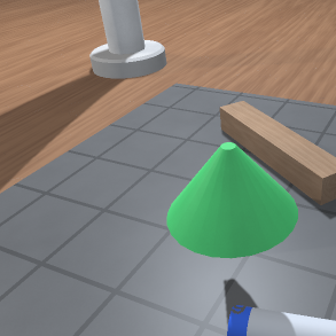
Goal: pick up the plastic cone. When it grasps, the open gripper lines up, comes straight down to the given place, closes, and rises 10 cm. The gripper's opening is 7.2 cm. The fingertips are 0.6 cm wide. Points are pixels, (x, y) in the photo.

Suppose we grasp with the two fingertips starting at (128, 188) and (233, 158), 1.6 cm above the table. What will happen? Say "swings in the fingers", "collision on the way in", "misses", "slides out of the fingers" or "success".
misses
